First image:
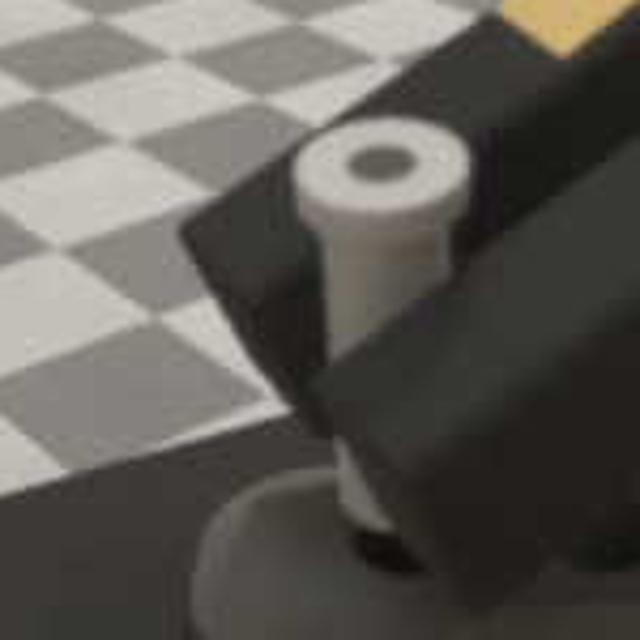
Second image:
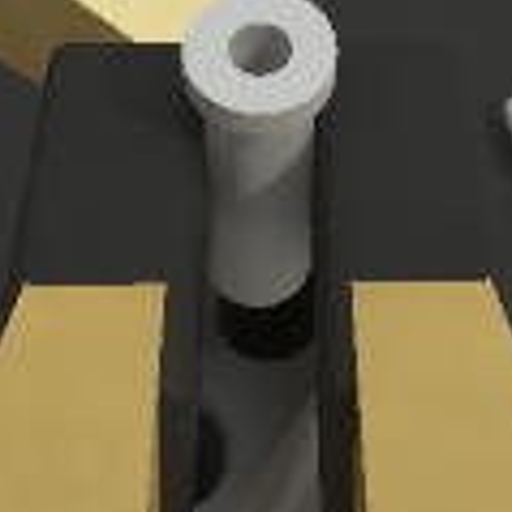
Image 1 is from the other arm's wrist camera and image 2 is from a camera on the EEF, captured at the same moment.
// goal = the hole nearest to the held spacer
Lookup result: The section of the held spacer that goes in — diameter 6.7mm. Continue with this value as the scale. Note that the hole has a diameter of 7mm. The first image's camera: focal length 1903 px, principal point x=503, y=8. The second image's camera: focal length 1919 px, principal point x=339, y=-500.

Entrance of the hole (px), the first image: x=411, y=529
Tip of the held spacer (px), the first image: x=399, y=490
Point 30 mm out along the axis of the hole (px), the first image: x=389, y=91
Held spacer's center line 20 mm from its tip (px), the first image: x=383, y=199
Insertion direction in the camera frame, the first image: [0.02, 0.89, 0.45]
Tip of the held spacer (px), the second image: x=258, y=259
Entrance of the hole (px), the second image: x=268, y=307
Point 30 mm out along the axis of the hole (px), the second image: x=271, y=23
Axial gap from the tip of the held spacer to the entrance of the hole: 4.0 mm
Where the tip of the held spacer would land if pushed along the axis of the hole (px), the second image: x=258, y=292
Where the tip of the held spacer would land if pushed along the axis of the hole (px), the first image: x=402, y=543
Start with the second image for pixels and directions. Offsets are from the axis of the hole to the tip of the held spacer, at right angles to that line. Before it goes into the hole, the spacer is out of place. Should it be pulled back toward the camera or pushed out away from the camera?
Pulled back
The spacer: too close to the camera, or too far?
Too far
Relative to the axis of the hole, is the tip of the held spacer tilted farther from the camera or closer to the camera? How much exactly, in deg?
0.0 degrees
